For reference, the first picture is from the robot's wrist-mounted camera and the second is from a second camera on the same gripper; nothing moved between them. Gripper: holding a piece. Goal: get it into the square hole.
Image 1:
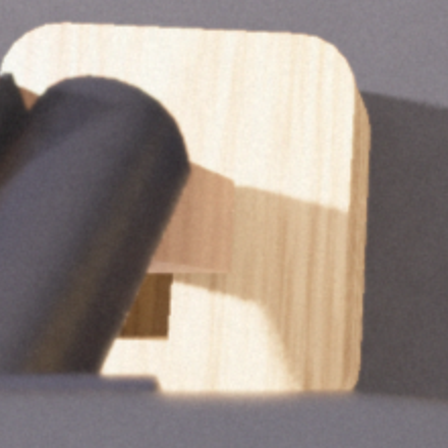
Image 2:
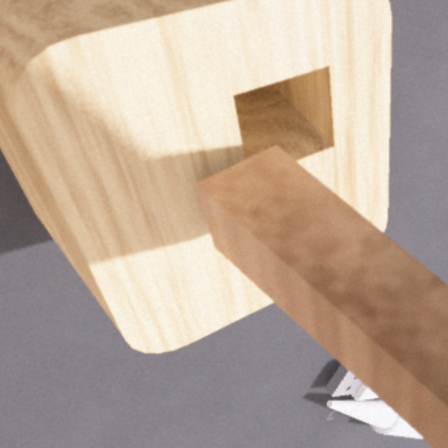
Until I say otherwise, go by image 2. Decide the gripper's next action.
Tilt the piece's back end 6° left and 3° toward the camera, pivoting on its tip. Shift the piece 12.7 mm right and 3.8 mm toward the camera. Then slide it straight in.
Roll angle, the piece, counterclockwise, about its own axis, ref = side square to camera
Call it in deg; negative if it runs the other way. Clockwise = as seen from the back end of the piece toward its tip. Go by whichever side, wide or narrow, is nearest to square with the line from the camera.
-26
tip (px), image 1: [186, 226]
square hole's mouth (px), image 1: [117, 286]
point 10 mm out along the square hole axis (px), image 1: [95, 284]
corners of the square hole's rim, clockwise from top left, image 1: [66, 232], [175, 234], [168, 340], [57, 339]
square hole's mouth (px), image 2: [288, 123]
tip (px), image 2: [244, 197]
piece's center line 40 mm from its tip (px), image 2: [426, 354]
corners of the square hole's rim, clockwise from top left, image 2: [232, 95], [329, 65], [334, 146], [248, 179]
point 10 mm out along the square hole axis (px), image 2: [325, 160]
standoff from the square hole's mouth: 2.0 mm
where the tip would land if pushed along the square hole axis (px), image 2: [238, 189]
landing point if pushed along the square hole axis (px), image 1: [189, 227]
